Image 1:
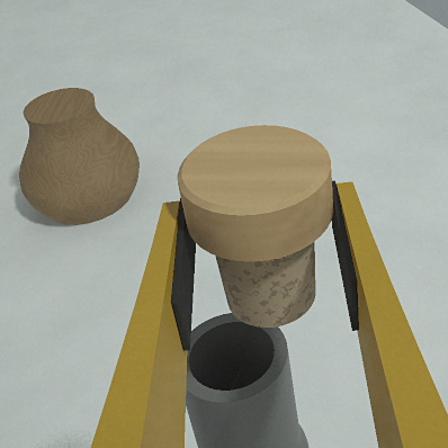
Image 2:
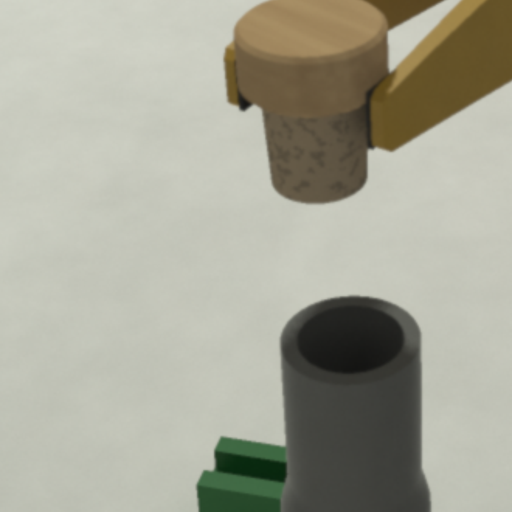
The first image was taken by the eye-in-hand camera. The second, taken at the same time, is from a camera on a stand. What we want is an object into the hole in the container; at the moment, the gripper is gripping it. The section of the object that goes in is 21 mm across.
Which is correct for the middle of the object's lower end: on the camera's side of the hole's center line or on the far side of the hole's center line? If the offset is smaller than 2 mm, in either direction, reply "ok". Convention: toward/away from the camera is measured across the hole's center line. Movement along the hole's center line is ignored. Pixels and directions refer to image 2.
Far side
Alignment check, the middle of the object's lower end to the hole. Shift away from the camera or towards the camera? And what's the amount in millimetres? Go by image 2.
15.3 mm towards
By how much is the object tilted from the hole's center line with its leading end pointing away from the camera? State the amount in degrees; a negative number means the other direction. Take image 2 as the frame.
0
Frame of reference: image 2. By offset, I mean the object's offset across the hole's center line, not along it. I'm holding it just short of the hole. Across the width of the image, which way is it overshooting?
To the left.
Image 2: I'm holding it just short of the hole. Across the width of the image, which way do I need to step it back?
To the right.
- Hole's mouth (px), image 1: (231, 354)
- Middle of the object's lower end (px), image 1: (271, 294)
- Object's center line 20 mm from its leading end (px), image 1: (261, 222)
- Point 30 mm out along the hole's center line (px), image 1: (212, 267)
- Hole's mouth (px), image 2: (350, 338)
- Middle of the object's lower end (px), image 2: (319, 177)
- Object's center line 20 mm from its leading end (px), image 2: (314, 90)
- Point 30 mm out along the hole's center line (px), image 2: (346, 214)
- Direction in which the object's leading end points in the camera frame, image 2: [0.01, 0.88, 0.48]
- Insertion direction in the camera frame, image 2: [-0.01, 0.88, 0.47]
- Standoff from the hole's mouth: 29.0 mm
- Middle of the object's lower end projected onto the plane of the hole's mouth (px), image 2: (324, 294)
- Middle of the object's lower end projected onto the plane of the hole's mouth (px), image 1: (284, 379)
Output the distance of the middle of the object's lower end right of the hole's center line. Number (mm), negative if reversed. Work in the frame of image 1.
11.7
